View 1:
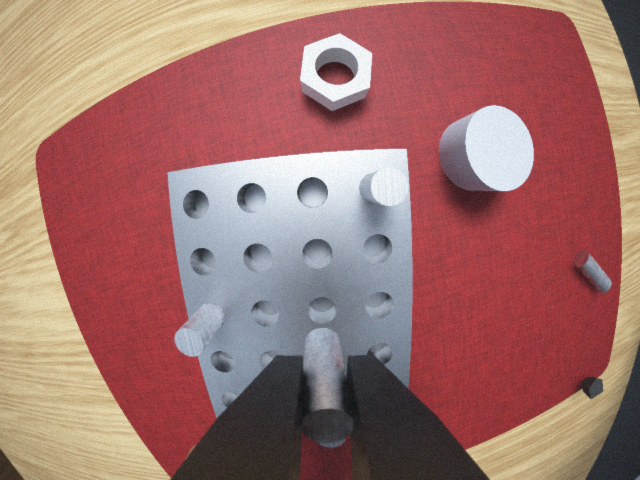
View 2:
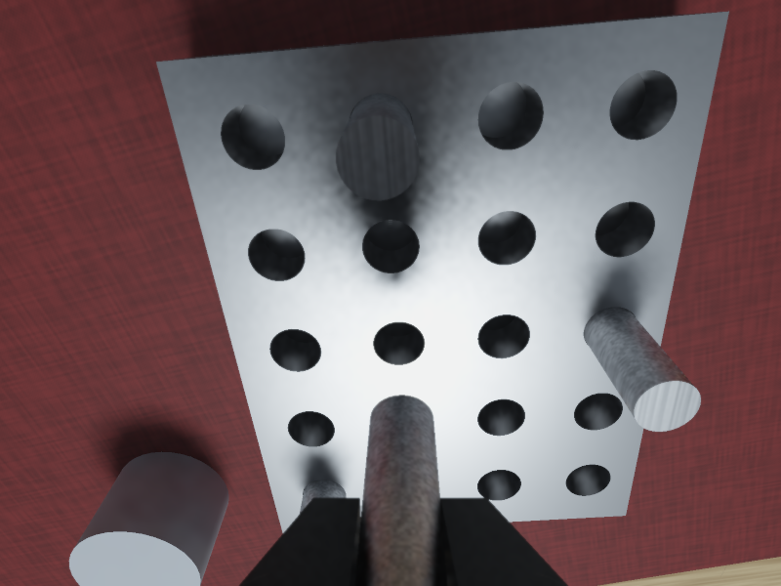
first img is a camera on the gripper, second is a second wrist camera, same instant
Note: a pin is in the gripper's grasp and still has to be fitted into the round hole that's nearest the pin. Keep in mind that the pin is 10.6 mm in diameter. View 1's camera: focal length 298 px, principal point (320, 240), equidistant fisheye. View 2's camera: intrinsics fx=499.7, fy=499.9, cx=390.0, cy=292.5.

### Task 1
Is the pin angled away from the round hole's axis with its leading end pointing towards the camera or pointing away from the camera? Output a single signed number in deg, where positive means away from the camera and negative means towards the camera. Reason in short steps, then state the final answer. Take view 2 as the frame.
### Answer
Leading end at (401, 420)
20 mm back along its center line: (401, 525)
If it were straight, that would be at (405, 527)
The difference has a component of 2.1 px towards the camera
At about 5.2 px/mm, that's 2.1 / 5.2 = 0.4 mm
Its back end leans asin(0.4 / 20) = 1° that way, so its leading end points away from the camera
=> 1

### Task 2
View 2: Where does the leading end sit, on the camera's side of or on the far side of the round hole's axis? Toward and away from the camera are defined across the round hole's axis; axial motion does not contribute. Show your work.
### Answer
View 2: leading end at (401, 420), round hole at (398, 344)
View 1: leading end at (322, 343), round hole at (322, 310)
Let g be the gap along the axis, d the offset away from view 2's camera, and s the offset to the right in view 2
s ≈ 0.1 mm
In view 2 it looks 12.5 mm out along the axis: 0.55 g + 0.83 d = 12.5
In view 1 it looks 10.0 mm out along the axis: 0.38 g - 0.92 d + 0.02 s = 10.0
Solving: g = 24.1 mm, d = -0.9 mm
=> camera's side
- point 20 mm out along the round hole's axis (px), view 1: (322, 334)
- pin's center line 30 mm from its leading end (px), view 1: (326, 410)
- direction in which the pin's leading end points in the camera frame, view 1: [-0.02, -0.17, 0.98]
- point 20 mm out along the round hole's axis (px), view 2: (400, 408)
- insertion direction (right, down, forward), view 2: [0.00, -0.46, 0.89]
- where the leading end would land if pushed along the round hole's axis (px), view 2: (399, 340)
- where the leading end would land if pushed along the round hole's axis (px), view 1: (321, 312)

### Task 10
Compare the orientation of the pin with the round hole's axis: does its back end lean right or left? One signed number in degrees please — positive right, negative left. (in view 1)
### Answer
1
